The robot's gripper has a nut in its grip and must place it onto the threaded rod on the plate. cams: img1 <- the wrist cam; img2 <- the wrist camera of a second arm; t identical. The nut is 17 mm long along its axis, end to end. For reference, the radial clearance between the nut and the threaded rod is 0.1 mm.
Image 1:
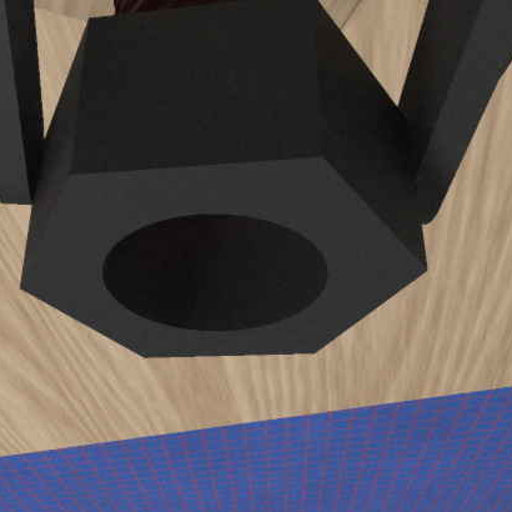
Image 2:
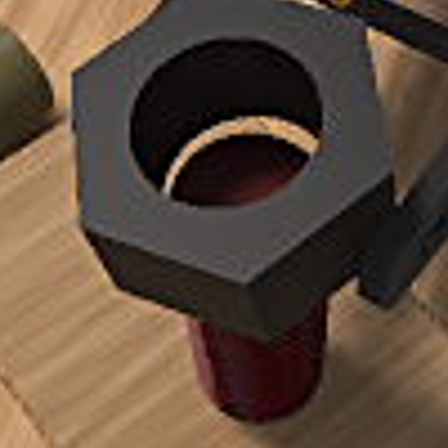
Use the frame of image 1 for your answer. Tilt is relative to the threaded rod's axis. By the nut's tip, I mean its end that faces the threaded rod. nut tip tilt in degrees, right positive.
7
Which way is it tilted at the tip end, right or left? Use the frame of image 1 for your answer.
right
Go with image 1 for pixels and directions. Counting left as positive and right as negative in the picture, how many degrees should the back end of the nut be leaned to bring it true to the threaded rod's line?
-7°
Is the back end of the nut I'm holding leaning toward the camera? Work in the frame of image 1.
No.
